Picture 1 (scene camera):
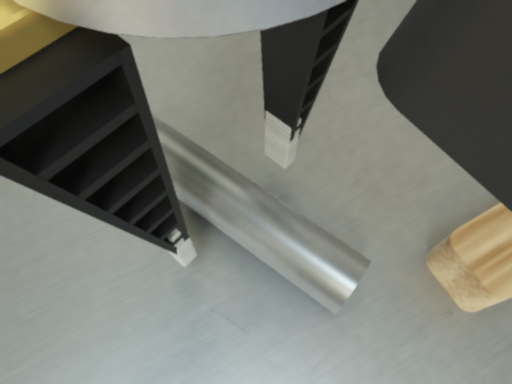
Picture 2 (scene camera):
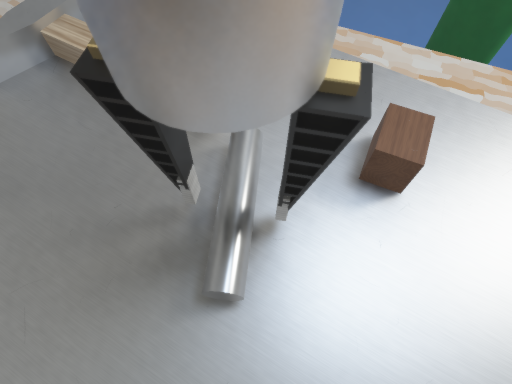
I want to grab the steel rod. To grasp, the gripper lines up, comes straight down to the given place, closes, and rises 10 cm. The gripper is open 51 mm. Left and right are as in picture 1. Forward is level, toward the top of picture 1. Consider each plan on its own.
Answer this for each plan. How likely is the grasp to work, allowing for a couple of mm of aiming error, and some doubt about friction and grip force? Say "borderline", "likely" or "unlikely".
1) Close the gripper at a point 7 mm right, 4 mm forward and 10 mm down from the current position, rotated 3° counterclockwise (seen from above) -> likely
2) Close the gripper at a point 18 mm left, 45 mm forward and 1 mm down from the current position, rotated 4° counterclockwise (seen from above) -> unlikely
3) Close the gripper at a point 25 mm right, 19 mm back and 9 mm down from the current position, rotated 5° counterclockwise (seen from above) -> likely
